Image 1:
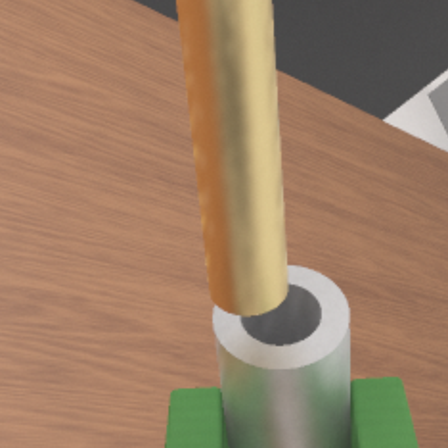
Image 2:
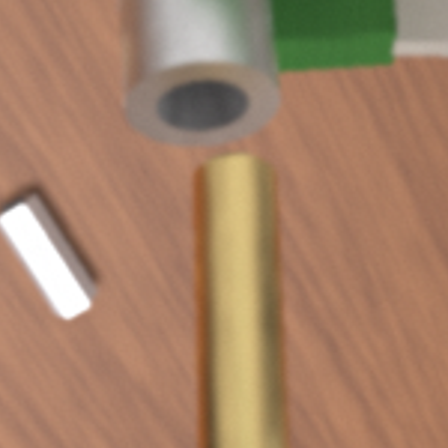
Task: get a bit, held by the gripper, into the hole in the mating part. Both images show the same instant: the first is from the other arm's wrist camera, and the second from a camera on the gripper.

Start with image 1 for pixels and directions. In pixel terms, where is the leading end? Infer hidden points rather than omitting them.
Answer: [249, 293]
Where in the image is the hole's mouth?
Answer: [280, 313]
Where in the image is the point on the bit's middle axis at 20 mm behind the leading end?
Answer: [235, 125]
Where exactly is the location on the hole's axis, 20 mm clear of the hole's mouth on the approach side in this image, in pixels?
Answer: [270, 163]
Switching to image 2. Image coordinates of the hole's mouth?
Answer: [202, 106]
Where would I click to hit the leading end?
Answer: [234, 169]
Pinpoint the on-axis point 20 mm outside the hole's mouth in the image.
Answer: [219, 296]
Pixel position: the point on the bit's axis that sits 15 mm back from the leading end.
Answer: [239, 312]
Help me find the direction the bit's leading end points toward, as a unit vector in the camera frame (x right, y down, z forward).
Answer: [-0.02, -0.94, 0.35]
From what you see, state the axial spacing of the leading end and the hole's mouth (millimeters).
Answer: 5.5
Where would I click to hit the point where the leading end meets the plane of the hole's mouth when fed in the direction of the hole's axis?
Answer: [229, 120]
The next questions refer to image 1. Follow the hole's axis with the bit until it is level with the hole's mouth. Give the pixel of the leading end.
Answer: [252, 331]
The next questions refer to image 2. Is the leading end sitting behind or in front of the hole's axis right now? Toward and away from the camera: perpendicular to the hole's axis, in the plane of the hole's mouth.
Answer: Behind
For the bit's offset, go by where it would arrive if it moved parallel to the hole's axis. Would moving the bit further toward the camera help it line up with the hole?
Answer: Yes
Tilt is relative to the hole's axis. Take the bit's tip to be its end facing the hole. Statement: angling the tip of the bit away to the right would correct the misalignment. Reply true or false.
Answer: false
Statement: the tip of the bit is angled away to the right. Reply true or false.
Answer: true
